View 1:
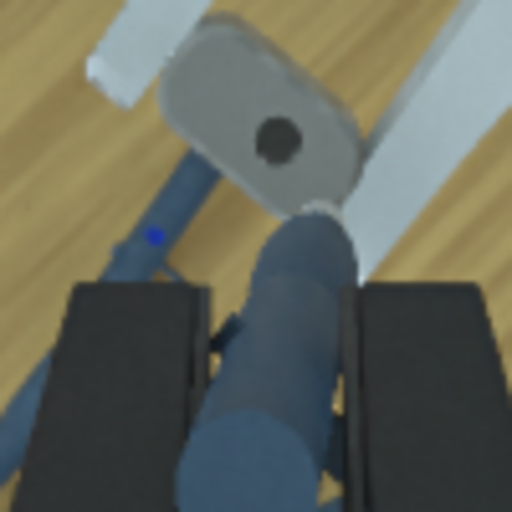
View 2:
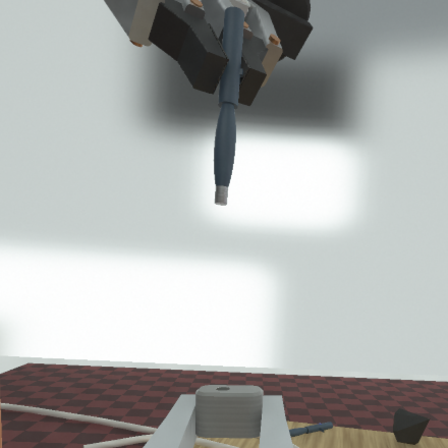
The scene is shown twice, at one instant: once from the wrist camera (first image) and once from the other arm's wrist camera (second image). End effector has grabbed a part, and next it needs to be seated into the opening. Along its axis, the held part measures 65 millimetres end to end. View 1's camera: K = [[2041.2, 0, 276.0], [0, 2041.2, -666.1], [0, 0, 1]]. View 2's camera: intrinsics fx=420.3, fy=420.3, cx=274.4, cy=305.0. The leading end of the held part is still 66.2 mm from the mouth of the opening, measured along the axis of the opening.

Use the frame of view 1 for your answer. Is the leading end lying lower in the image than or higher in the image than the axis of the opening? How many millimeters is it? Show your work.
Leading end at (319, 230), opening at (277, 141)
Gap along the axis ≈ 66.2 mm
Pushed straight in, it lands at (307, 107)
Its miss has a component of 33.5 px toward the top of the picture
Scale that way ≈ 9.64 px/mm
Offset = 33.5 / 9.64 = 3.5 mm
Answer: higher, 3.5 mm
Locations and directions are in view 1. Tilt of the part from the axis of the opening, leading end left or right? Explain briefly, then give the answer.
Leading end at (319, 230)
50 mm back along its center line: (271, 402)
If it were straight, that would be at (338, 416)
The difference has a component of 67.6 px left
At about 18.24 px/mm, that's 67.6 / 18.24 = 3.7 mm
Its tail end leans asin(3.7 / 50) = 4° that way, so its leading end points right
Answer: right
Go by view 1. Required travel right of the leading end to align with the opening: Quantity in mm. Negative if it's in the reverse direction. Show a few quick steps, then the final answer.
Leading end at (319, 230), opening at (277, 141)
Gap along the axis ≈ 66.2 mm
Pushed straight in, it lands at (307, 107)
Its miss has a component of 29.6 px right
Scale that way ≈ 9.09 px/mm
Offset = 29.6 / 9.09 = 3.3 mm
Answer: -3.3
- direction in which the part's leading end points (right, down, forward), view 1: [0.07, 0.24, 0.97]
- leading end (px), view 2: (220, 204)
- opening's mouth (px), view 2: (223, 388)
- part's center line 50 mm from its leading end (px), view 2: (231, 58)
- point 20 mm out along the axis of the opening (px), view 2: (223, 334)
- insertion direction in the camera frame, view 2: [-0.01, 1.00, 0.06]
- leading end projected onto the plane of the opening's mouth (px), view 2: (220, 392)
